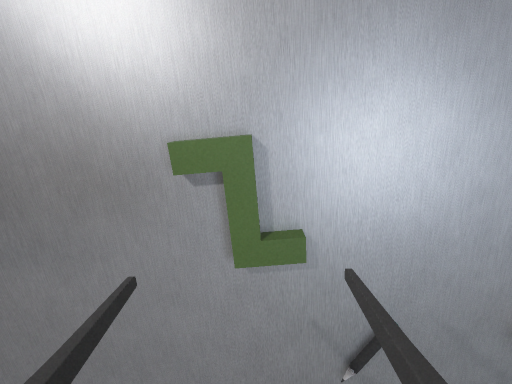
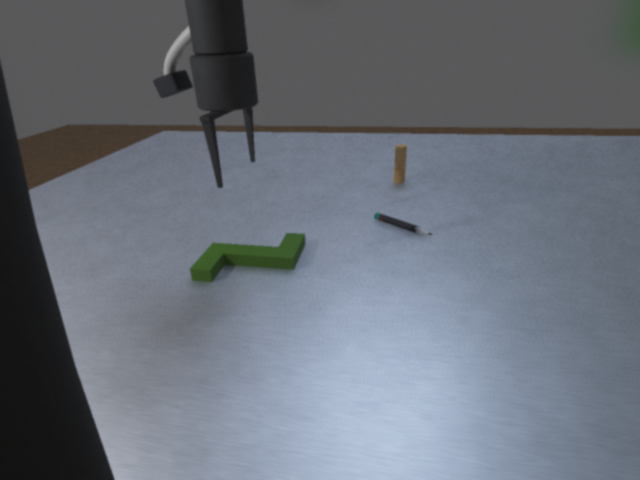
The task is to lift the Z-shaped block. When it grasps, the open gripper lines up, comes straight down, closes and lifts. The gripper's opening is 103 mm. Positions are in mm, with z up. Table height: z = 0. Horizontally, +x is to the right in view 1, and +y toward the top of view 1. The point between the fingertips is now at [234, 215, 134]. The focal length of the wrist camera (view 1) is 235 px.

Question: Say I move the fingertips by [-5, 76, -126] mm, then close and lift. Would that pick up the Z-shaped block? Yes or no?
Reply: No

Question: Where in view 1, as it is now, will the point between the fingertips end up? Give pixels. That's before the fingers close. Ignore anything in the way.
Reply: [241, 118]

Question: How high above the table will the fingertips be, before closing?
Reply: 7 mm
